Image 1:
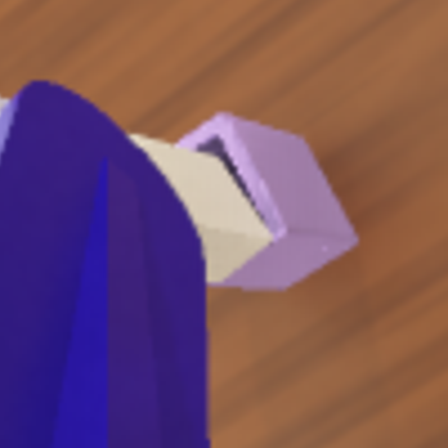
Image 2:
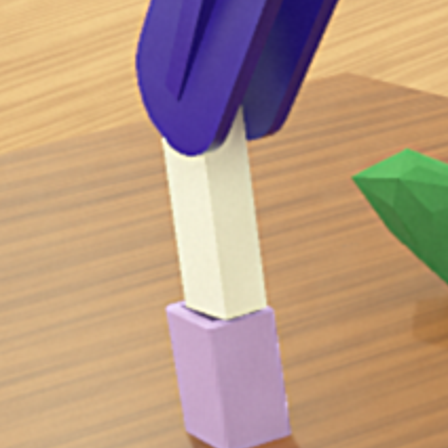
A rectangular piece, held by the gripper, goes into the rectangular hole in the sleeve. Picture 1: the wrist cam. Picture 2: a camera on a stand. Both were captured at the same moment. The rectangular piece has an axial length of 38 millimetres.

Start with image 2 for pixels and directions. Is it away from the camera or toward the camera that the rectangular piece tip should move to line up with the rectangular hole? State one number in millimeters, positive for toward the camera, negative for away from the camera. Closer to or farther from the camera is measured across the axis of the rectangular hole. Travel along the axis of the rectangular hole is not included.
-2
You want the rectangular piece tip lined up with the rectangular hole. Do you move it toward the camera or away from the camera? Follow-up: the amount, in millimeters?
away, 2 mm
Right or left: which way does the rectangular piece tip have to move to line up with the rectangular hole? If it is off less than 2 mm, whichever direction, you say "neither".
neither
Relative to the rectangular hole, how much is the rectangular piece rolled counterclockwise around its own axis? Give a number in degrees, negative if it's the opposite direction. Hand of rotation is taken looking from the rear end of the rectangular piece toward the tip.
7
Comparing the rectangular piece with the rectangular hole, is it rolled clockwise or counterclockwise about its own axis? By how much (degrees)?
counterclockwise, 7 degrees
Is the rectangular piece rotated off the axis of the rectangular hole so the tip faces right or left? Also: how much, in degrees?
left, 1 degree
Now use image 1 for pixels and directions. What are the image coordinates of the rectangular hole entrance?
(210, 198)
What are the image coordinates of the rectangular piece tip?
(218, 220)
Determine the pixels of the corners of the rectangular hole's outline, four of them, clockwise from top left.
(158, 173), (216, 134), (264, 224), (204, 263)
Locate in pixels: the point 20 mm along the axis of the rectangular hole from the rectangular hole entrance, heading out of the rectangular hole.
(101, 179)
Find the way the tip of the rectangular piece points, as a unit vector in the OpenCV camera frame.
[0.45, 0.07, 0.89]
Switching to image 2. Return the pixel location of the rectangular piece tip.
(226, 306)
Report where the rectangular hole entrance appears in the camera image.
(219, 306)
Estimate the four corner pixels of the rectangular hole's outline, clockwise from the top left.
(180, 305), (225, 293), (258, 308), (213, 321)
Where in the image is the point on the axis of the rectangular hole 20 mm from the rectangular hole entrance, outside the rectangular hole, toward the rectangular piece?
(197, 167)
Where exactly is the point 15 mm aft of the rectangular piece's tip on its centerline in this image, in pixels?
(212, 202)
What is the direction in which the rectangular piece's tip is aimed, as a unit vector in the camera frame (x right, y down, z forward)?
[0.06, 0.91, 0.40]
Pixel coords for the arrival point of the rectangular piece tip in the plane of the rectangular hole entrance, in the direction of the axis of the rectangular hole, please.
(227, 310)
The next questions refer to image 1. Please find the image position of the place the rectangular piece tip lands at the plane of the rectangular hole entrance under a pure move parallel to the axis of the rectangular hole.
(221, 220)
